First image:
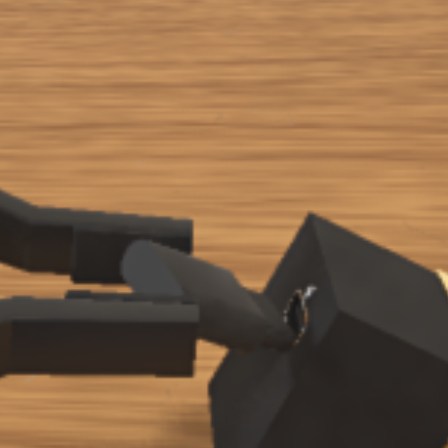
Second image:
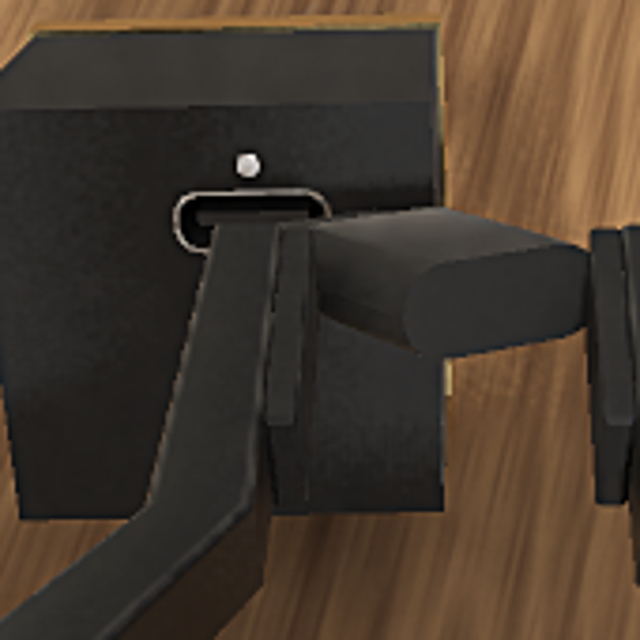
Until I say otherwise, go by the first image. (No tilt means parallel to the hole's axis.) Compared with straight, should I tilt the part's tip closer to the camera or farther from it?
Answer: Closer to the camera.

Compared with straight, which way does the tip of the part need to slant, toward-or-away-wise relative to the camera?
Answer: Toward the camera

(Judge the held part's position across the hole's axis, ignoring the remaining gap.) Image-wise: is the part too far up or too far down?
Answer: Too far down

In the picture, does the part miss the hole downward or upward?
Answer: It misses downward in the picture.

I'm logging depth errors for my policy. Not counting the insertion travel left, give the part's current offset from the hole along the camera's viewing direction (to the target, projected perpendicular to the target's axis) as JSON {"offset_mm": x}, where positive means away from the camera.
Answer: {"offset_mm": -6.3}

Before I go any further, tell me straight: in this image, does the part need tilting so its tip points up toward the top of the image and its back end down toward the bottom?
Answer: No

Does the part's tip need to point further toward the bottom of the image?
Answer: Yes
